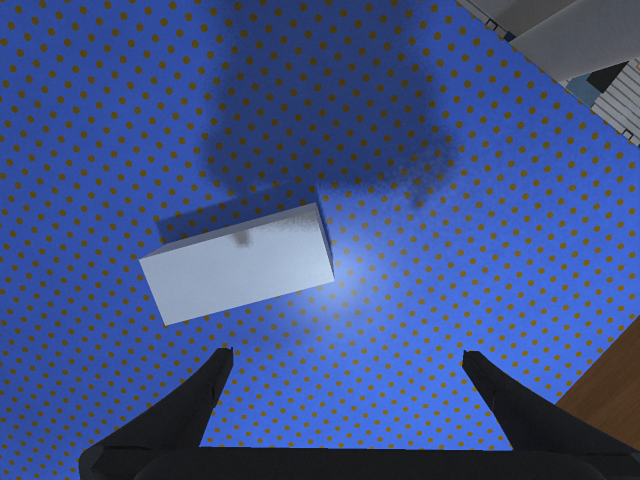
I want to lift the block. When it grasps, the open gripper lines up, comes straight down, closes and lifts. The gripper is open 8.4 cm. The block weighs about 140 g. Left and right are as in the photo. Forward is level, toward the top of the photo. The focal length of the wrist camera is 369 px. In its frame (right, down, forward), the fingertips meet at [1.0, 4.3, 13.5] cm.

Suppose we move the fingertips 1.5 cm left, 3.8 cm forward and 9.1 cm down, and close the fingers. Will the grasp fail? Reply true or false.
true
